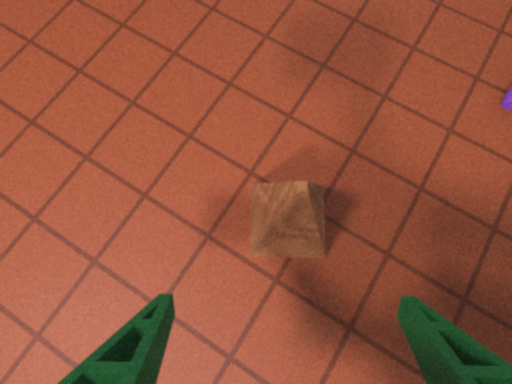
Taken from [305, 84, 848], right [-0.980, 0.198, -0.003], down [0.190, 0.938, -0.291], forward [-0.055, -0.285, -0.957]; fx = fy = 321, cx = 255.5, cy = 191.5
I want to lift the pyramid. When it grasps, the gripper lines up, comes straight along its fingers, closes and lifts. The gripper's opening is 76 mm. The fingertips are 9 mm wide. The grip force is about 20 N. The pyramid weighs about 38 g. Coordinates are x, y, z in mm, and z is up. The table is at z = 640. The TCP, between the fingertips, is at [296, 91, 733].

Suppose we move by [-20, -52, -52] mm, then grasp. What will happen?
It's held firmly, and lifts cleanly.
